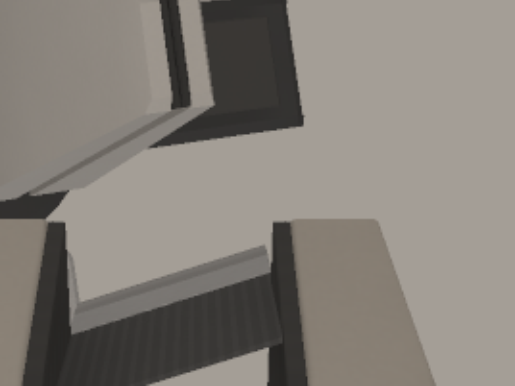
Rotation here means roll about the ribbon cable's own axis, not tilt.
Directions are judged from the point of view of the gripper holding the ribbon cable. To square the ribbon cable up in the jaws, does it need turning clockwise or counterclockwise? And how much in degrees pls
Clockwise, 18 degrees
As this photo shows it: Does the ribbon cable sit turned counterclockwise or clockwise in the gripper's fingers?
Counterclockwise
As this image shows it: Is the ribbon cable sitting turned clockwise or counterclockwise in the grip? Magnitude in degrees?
Counterclockwise, 18 degrees
